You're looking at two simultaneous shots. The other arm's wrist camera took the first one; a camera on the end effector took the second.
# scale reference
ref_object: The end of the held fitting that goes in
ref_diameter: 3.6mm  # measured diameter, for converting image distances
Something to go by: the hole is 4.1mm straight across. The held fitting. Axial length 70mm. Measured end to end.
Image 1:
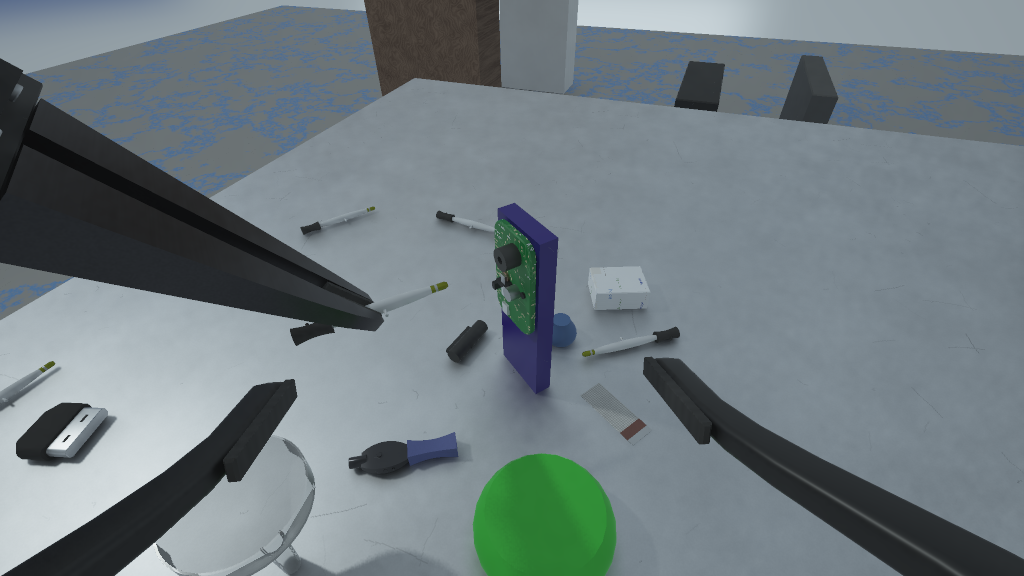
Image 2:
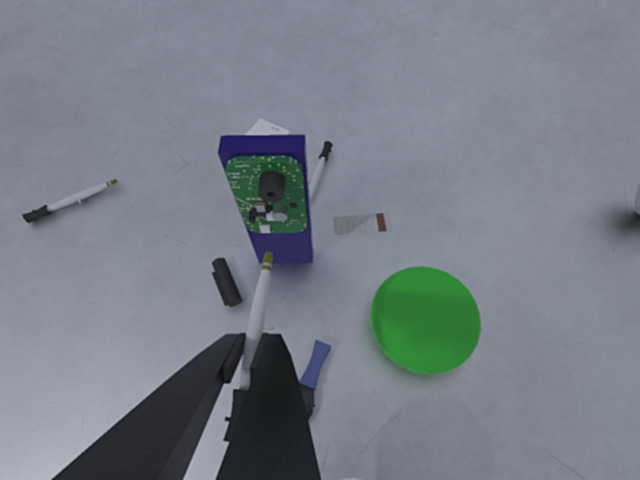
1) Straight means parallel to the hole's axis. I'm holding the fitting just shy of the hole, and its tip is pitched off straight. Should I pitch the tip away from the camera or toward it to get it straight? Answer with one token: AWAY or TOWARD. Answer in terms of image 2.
AWAY
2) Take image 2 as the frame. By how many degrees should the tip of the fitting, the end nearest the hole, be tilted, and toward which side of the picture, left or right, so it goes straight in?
5° to the left
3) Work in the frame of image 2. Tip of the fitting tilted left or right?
Right
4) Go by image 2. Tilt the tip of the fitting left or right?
Left
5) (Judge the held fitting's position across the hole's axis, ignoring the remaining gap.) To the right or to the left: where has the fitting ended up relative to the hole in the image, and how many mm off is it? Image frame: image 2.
To the right, 1 mm
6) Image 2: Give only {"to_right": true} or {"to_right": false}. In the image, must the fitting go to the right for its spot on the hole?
{"to_right": false}
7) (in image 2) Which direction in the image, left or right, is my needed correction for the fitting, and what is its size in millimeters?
Left, 1 mm
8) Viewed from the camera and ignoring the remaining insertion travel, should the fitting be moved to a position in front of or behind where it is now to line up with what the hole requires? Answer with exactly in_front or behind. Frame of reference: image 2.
in_front
